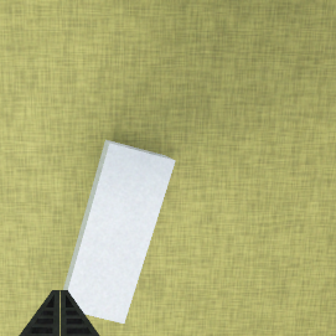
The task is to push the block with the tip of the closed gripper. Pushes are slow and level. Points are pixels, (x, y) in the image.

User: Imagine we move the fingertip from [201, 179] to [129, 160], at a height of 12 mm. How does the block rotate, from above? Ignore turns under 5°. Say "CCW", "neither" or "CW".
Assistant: CCW

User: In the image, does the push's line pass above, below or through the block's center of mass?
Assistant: Above it

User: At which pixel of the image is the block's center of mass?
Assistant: [114, 231]

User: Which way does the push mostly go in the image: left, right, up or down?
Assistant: left
